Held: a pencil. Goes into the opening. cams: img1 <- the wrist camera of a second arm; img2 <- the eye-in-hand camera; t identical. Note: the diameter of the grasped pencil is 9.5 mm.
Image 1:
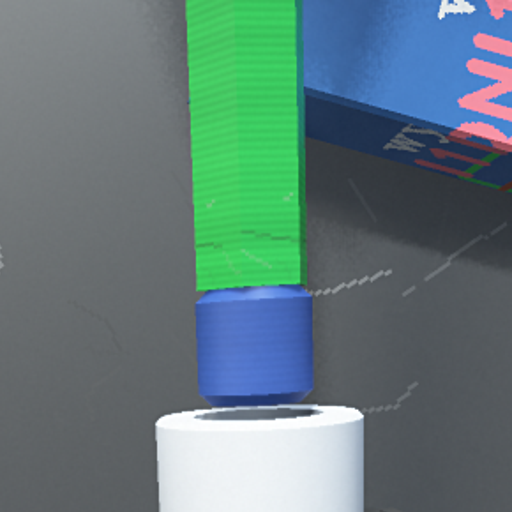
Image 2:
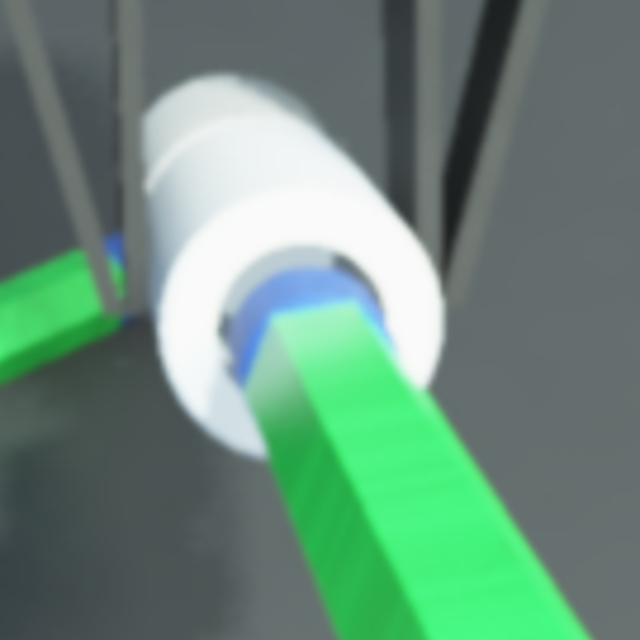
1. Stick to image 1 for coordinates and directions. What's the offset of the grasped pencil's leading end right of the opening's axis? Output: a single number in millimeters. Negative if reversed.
0
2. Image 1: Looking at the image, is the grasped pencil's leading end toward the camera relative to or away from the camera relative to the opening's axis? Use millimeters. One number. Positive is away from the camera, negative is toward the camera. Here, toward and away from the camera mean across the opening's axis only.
0
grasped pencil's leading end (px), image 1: [255, 402]
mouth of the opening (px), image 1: [257, 414]
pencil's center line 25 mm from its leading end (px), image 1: [247, 81]
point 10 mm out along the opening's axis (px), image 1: [255, 290]
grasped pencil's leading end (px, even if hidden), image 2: [304, 340]
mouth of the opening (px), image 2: [302, 329]
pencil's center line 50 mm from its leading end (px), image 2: [445, 612]
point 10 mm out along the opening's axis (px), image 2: [322, 368]
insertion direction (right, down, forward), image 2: [-0.09, -0.36, 0.93]
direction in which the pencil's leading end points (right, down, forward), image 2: [-0.10, -0.36, 0.93]
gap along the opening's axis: 1 mm
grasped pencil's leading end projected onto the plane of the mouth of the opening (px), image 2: [302, 337]
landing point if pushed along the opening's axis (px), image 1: [256, 413]
